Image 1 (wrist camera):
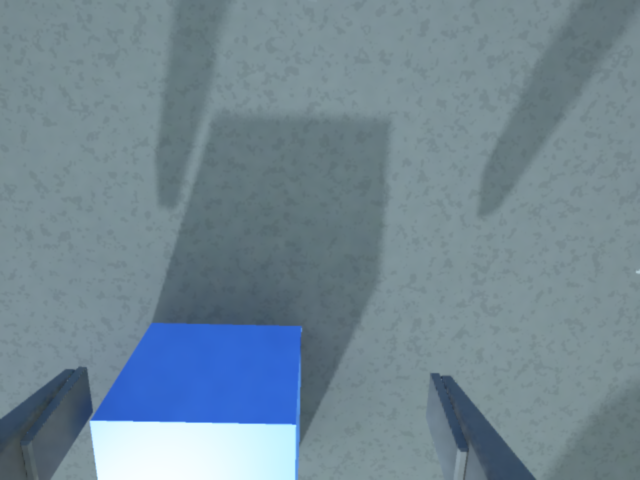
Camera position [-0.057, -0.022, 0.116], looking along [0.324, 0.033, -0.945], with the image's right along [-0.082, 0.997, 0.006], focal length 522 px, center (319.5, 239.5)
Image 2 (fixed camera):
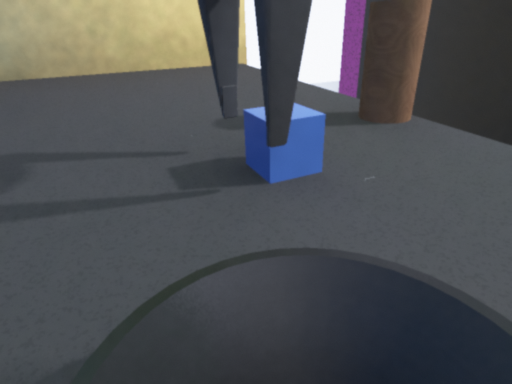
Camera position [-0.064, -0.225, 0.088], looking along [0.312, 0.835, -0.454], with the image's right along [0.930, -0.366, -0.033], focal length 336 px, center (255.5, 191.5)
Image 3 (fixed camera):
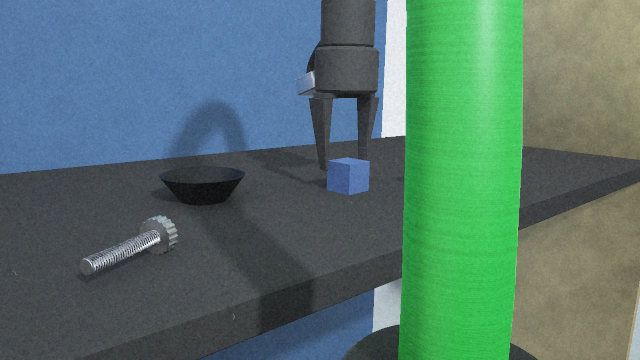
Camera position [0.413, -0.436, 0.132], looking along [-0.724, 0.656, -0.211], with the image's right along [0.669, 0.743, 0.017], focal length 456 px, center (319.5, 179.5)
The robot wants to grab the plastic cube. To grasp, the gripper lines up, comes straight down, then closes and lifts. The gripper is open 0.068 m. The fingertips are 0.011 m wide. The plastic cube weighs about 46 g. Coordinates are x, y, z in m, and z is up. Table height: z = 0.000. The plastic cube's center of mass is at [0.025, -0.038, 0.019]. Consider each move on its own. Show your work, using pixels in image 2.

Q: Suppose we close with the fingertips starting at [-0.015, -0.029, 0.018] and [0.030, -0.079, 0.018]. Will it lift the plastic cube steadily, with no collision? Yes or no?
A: Open fingertips: [218, 147] and [323, 162]
Their height above the table: 0.018 m
Way in: clear.
The fingers overlap it by 0.020 m from their tips.
They only catch its edge, so the first finger pushes it aside.
Answer: No

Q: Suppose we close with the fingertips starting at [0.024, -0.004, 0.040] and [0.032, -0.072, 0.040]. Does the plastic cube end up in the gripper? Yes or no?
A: Open fingertips: [260, 97] and [321, 118]
Their height above the table: 0.040 m
Way in: clear.
Between the pads: nothing. They close 0.003 m short of it.
Answer: No

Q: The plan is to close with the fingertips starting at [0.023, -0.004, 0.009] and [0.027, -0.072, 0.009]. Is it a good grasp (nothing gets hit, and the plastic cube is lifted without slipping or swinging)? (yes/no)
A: Open fingertips: [259, 140] and [310, 173]
Their height above the table: 0.009 m
Way in: clear.
The fingers overlap it by 0.028 m from their tips.
Width at the pads: 0.036 m
Once gripped, the pads press on it head-on.
Weight: about 46 g
Center of mass: [282, 140], 0.001 m horizontally from the middle of where it's gripped
The pads can hold that.
Answer: yes

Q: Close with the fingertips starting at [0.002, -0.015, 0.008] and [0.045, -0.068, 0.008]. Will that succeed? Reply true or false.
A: Open fingertips: [237, 150] and [333, 166]
Their height above the table: 0.008 m
Way in: clear.
The fingers overlap it by 0.029 m from their tips.
Width at the pads: 0.048 m
Once gripped, the pads press on it about 10° from head-on.
Weight: about 46 g
Center of mass: [282, 140], 0.004 m horizontally from the middle of where it's gripped
The pads can hold that.
Answer: true

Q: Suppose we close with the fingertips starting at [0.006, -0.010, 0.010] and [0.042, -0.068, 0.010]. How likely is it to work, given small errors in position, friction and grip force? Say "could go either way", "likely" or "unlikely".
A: Open fingertips: [241, 144] and [330, 164]
Their height above the table: 0.010 m
Way in: clear.
The fingers overlap it by 0.027 m from their tips.
Width at the pads: 0.046 m
Once gripped, the pads press on it about 20° from head-on.
Weight: about 46 g
Center of mass: [282, 140], 0.002 m horizontally from the middle of where it's gripped
The pads can hold that.
Answer: likely

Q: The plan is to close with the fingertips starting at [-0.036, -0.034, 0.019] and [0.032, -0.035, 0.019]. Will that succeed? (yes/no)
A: Open fingertips: [186, 152] and [290, 137]
Their height above the table: 0.019 m
Way in: a finger hits the plastic cube at [288, 107].
Answer: no
